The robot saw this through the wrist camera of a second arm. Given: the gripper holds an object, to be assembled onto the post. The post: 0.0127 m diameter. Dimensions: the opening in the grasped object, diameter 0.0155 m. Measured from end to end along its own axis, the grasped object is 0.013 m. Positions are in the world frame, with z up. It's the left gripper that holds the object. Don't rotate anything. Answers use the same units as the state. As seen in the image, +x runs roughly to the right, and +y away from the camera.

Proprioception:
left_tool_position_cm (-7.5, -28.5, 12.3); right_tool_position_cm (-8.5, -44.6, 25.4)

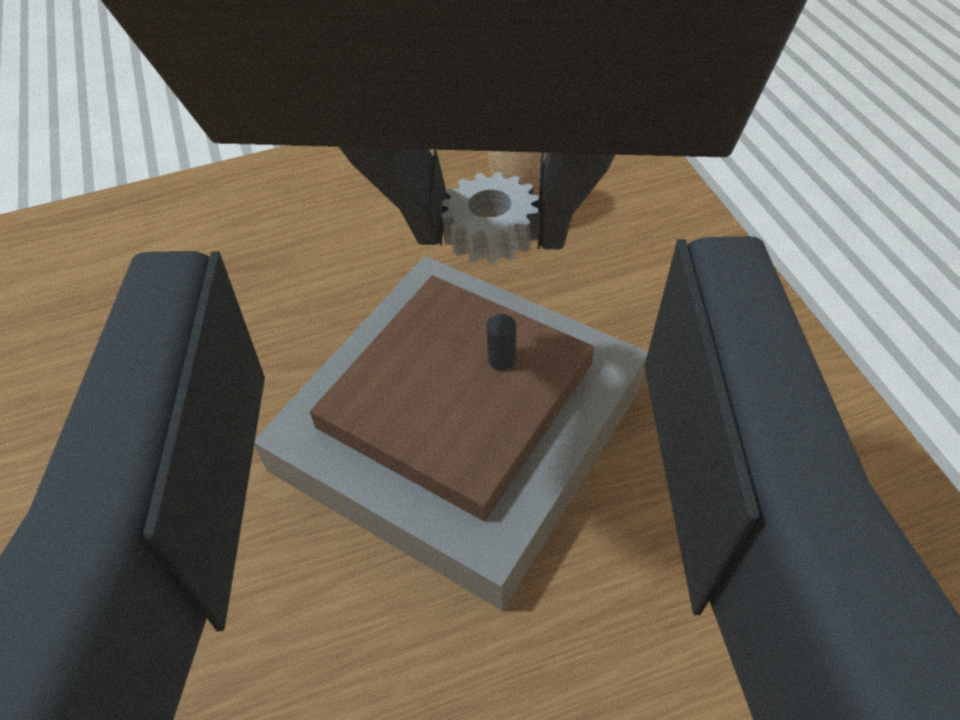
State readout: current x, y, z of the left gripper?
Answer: (-7.5, -28.5, 12.3)
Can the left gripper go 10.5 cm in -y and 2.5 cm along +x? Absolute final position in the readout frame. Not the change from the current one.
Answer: (-5.0, -39.0, 12.3)
